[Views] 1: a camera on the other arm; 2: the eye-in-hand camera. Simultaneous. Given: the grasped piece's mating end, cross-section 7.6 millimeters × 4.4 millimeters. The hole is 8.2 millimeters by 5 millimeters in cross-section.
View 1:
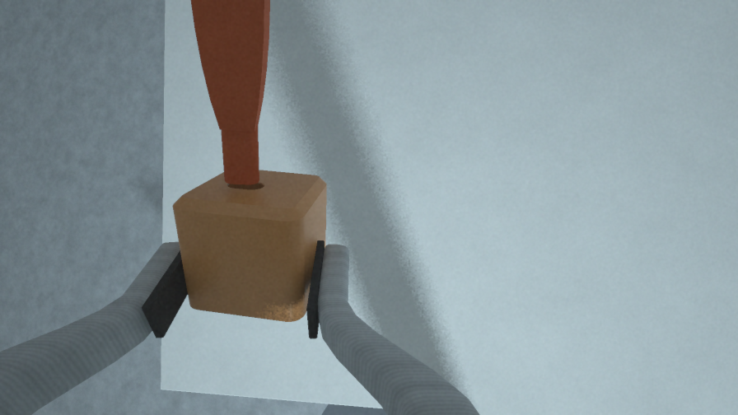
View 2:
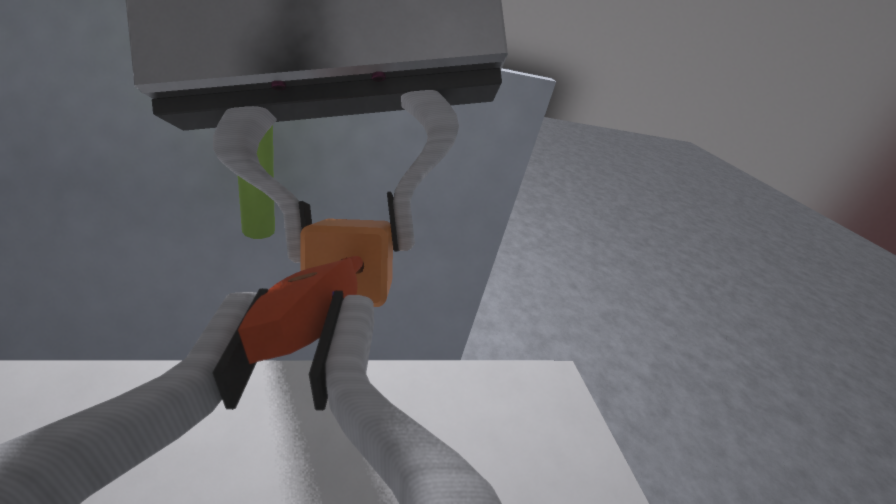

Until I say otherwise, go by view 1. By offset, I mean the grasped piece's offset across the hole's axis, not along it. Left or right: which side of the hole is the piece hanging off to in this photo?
left

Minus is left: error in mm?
-0.8 mm

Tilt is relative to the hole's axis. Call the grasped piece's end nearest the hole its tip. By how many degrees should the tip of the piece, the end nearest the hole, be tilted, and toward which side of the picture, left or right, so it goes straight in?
2° to the right

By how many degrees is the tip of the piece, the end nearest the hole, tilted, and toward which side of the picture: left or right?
2° to the left

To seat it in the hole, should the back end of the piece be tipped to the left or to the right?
left

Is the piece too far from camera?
No

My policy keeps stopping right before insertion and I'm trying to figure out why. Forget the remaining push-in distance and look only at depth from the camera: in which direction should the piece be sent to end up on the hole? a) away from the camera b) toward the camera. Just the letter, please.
a

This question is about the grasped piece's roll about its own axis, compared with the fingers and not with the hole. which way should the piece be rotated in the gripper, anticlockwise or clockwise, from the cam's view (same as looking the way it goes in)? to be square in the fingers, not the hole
clockwise

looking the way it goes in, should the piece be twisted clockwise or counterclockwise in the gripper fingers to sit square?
clockwise

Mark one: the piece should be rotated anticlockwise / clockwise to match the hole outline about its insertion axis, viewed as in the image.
clockwise

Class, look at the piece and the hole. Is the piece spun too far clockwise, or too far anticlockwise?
anticlockwise
